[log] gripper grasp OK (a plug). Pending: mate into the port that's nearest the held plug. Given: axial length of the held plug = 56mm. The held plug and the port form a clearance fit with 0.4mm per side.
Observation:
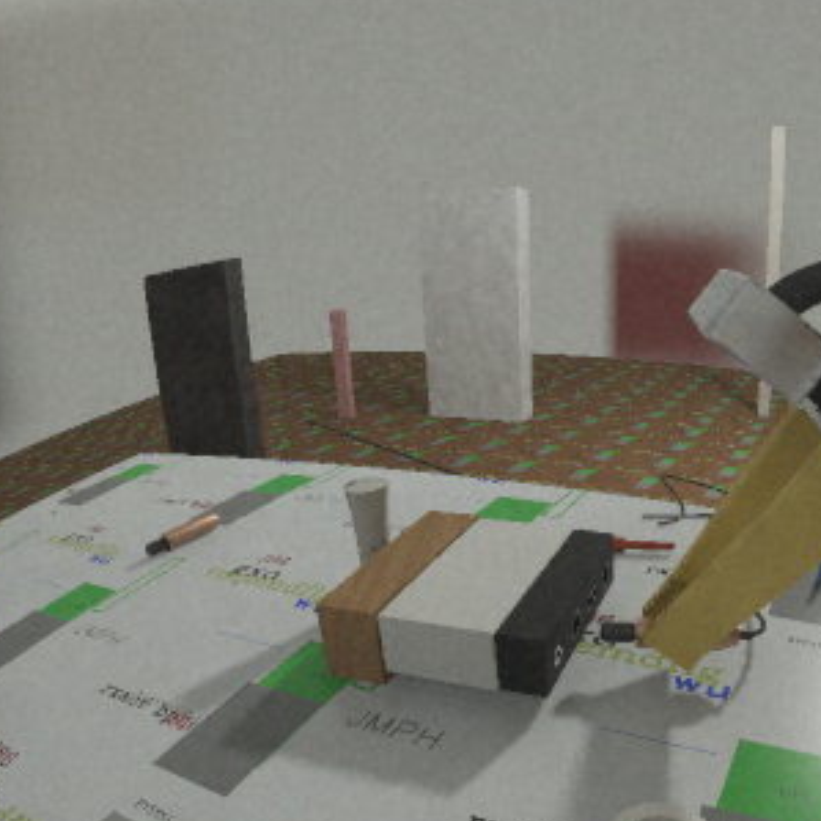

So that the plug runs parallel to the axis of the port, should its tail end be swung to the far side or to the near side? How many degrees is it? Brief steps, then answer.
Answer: If it were straight, the plug would be seen about 78° from end-on
It's seen about 88° from end-on
Its tail end leans 88 - 78 = 10° to the far side, so its tip points to the near side
Final answer: 10° to the near side

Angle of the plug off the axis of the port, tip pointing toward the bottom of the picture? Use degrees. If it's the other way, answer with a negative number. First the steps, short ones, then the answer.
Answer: Tip at (600, 631)
50 mm back along its center line: (724, 634)
If it were straight, that would be at (723, 649)
The difference has a component of 14.9 px toward the top of the picture
At about 2.51 px/mm, that's 14.9 / 2.51 = 5.9 mm
Its tail end leans asin(5.9 / 50) = 7° that way, so its tip points toward the bottom of the picture
Final answer: 7
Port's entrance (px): (575, 625)
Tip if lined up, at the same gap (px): (602, 628)
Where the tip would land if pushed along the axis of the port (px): (574, 627)
